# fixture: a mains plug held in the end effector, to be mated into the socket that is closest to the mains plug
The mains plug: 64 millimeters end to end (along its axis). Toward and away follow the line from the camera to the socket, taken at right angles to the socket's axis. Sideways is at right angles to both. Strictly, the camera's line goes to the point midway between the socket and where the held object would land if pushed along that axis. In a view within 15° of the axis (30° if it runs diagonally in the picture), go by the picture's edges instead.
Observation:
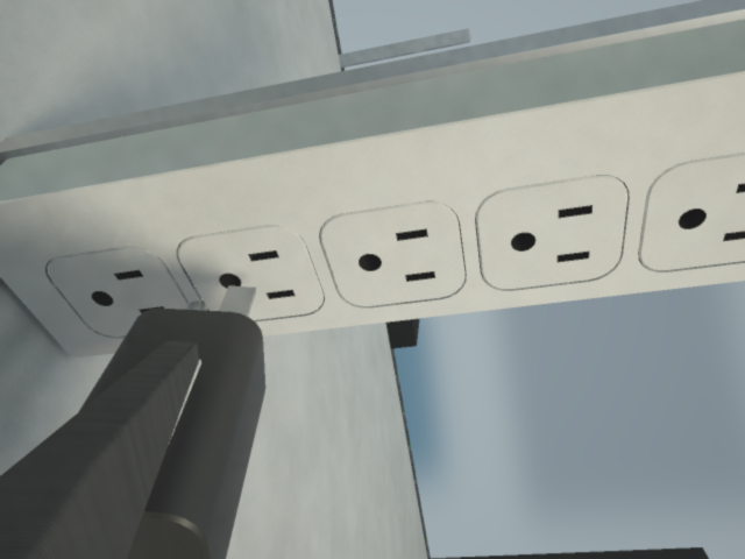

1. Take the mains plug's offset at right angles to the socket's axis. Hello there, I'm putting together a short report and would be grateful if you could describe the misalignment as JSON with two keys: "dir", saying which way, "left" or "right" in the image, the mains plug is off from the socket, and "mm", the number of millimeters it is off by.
{"dir": "left", "mm": 4.4}
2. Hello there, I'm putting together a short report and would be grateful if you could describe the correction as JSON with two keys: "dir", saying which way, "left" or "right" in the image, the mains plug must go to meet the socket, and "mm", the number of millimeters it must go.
{"dir": "right", "mm": 4.4}
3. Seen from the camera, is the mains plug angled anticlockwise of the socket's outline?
No
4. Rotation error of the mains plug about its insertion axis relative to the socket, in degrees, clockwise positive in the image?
+15
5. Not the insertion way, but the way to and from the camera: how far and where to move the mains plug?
6.1 mm closer to the camera
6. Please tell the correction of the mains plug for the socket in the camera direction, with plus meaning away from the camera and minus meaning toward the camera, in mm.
-6.1 mm
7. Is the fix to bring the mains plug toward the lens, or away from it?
Toward the lens, 6.1 mm.
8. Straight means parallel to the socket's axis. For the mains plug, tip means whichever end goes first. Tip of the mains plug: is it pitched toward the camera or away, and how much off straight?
Away, 10°
